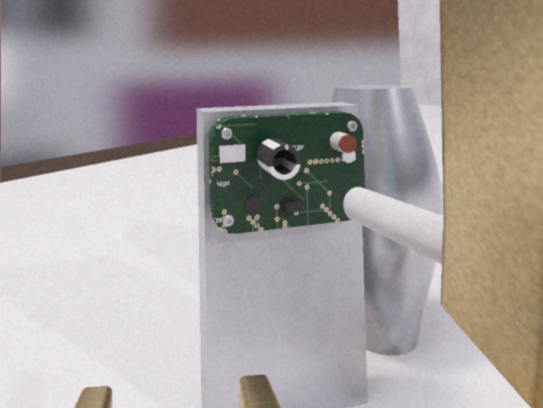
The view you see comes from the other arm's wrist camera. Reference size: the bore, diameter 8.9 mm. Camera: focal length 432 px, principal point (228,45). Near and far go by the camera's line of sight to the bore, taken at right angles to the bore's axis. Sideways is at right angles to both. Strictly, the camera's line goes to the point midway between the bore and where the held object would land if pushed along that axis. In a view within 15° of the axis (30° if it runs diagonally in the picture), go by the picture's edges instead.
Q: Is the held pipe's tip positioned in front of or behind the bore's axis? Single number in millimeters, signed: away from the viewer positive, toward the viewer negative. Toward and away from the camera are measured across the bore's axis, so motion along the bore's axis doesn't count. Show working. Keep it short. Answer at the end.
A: Tip at (358,204), bore at (284,162)
Gap along the axis ≈ 49.0 mm
Pushed straight in, it lands at (285,161)
Its miss has a component of 0.4 px away from the viewer
Scale that way ≈ 2.63 px/mm
Offset = 0.4 / 2.63 = 0.2 mm
Answer: +0.2

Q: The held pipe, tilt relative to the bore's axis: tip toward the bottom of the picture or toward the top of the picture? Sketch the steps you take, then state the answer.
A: Tip at (358,204)
20 mm back along its center line: (413,227)
If it were straight, that would be at (410,235)
The difference has a component of 7.8 px toward the top of the picture
At about 5.04 px/mm, that's 7.8 / 5.04 = 1.5 mm
Its back end leans asin(1.5 / 20) = 4° that way, so its tip points toward the bottom of the picture
Answer: Down

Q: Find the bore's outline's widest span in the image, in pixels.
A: 25

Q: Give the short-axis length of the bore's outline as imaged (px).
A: 23

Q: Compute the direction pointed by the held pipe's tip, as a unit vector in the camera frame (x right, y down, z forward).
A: [-0.27, 0.12, 0.96]
